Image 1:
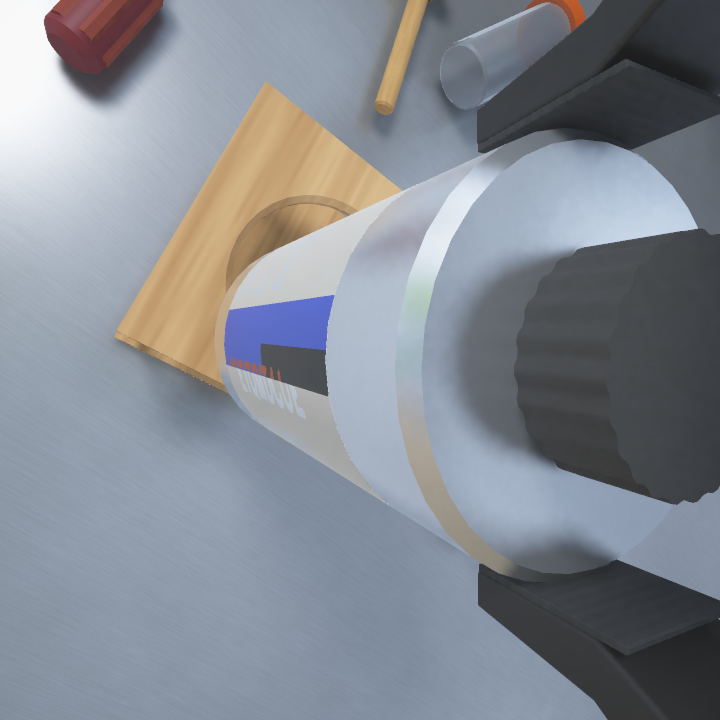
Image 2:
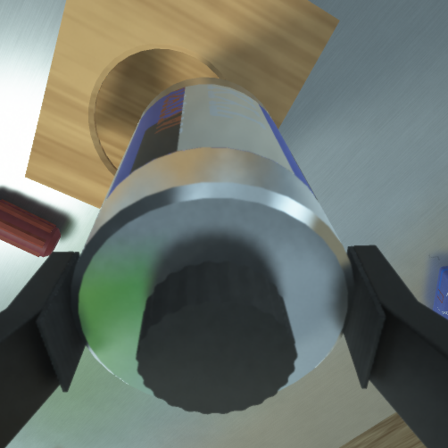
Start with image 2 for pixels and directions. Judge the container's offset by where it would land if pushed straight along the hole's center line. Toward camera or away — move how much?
1.8 mm toward the camera.
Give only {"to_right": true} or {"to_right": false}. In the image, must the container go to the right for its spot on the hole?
{"to_right": false}
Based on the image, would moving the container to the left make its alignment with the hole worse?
No
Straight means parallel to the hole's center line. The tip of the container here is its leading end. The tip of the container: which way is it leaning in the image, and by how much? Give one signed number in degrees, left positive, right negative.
3.1°
